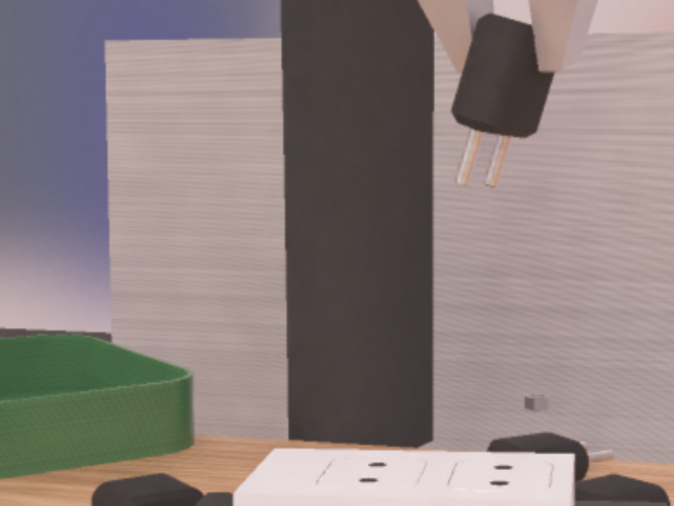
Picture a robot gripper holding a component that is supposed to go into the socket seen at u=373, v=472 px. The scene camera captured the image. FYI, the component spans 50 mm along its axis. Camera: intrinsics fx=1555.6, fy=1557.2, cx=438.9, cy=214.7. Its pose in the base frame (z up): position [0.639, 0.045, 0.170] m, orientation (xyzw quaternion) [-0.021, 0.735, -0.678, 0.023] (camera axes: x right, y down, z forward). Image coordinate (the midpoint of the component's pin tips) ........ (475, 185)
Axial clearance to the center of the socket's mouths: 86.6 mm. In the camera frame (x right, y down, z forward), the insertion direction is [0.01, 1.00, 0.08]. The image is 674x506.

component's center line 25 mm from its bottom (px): (499, 104)
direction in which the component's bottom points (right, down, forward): [-0.28, 0.95, 0.14]
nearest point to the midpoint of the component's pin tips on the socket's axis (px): (370, 185)
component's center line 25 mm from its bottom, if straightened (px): (475, 101)
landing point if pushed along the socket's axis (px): (476, 470)
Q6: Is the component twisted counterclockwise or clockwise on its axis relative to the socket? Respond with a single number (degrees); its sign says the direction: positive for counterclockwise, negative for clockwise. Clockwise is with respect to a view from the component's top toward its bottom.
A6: -23
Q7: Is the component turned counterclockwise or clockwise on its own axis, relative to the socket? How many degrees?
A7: 23° clockwise
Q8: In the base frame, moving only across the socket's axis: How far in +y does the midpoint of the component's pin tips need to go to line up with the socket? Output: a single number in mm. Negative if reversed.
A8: 3.8
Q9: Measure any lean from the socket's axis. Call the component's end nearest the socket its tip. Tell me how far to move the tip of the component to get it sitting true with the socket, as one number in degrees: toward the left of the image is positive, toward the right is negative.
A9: -17°
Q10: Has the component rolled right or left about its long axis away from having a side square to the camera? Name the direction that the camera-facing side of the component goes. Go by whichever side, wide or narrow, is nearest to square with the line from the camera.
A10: left
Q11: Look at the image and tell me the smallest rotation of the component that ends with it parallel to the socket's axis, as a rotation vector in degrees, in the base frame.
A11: [2, 17, 0]
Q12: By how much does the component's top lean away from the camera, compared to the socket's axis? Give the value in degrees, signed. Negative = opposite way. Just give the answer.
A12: -4
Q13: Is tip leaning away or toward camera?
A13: away
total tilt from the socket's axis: 17°
